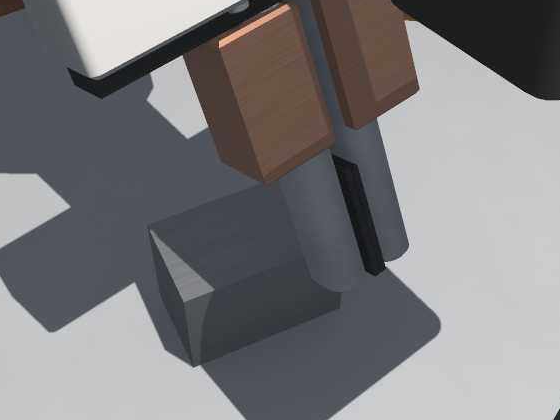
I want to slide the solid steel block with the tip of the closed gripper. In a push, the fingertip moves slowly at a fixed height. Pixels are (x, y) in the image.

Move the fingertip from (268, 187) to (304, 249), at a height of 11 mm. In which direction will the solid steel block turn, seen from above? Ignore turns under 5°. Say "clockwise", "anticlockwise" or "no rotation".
clockwise
